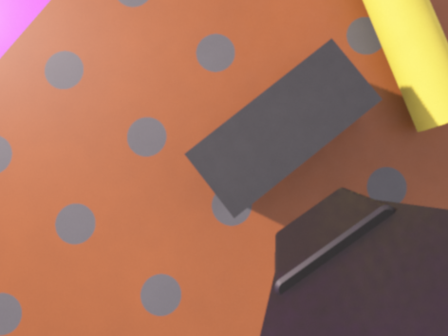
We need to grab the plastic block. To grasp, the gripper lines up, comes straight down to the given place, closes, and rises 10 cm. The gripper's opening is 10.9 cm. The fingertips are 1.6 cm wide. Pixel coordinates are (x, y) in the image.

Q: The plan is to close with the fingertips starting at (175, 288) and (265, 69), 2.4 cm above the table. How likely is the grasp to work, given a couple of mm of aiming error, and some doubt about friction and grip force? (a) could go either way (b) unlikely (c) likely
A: b
